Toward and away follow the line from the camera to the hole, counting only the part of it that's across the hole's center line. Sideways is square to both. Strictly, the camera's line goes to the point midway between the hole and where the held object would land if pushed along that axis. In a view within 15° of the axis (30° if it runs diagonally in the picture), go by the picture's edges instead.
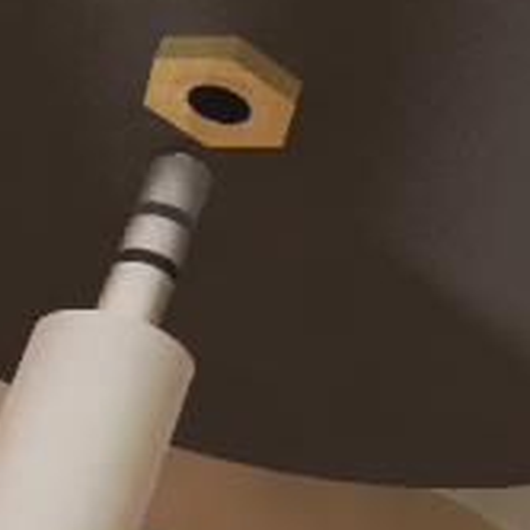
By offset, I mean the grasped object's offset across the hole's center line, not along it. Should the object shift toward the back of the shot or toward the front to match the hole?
Toward the back

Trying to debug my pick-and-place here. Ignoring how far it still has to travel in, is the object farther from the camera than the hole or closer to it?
Closer

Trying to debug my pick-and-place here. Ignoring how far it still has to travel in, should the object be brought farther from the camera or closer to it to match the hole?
Farther

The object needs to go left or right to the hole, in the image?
Right

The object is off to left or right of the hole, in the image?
Left
